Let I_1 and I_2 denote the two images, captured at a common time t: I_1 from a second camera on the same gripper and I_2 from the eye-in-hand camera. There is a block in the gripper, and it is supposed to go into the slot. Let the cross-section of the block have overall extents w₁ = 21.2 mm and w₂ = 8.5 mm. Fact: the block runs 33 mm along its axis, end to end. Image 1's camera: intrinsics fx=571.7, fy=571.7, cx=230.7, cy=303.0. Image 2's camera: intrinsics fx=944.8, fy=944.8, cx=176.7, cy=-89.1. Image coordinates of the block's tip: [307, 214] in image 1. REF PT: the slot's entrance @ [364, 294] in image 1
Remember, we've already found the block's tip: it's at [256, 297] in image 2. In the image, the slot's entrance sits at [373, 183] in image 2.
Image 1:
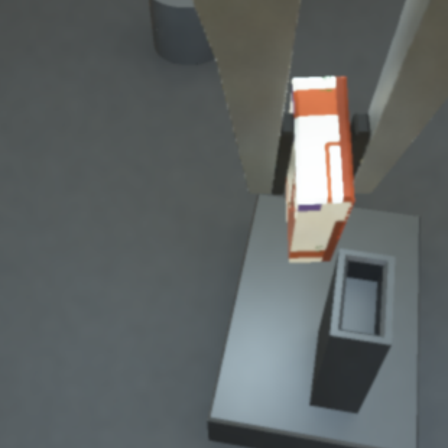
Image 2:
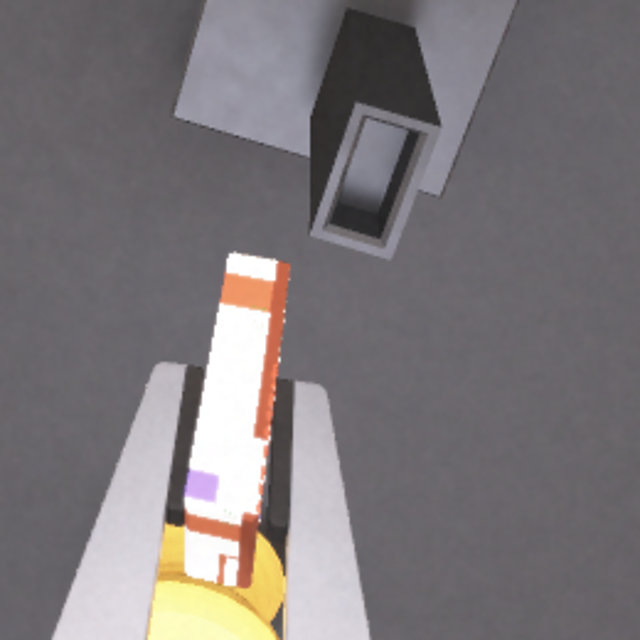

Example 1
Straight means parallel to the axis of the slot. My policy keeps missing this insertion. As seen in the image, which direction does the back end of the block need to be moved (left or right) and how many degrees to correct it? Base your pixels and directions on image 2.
Right, 5 degrees
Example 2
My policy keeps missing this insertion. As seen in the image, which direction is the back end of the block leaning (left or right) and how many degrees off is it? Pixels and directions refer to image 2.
Left, 5 degrees
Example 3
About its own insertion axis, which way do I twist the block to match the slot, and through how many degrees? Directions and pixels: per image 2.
Clockwise, through 11 degrees.
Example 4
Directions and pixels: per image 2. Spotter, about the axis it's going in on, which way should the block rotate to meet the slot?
Clockwise
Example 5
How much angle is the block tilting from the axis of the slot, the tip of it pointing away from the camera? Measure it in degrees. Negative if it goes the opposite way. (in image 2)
-20
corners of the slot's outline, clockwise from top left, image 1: [348, 257], [384, 263], [380, 333], [342, 327]
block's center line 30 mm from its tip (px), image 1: [321, 145]
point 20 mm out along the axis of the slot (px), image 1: [381, 245]
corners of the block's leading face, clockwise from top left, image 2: [234, 252], [285, 262], [277, 338], [230, 329]
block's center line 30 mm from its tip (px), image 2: [222, 522]
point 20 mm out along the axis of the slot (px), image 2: [381, 252]
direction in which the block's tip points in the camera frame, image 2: [0.20, -0.58, 0.79]
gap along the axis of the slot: 32.5 mm
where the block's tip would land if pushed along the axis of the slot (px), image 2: [267, 177]
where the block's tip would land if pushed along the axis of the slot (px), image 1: [292, 299]
